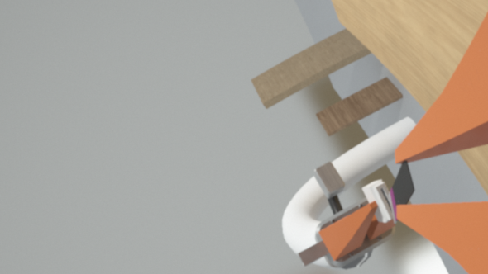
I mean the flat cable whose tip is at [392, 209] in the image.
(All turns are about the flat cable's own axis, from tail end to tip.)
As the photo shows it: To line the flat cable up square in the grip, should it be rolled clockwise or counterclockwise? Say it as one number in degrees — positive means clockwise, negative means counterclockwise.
+6

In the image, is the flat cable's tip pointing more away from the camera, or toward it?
away
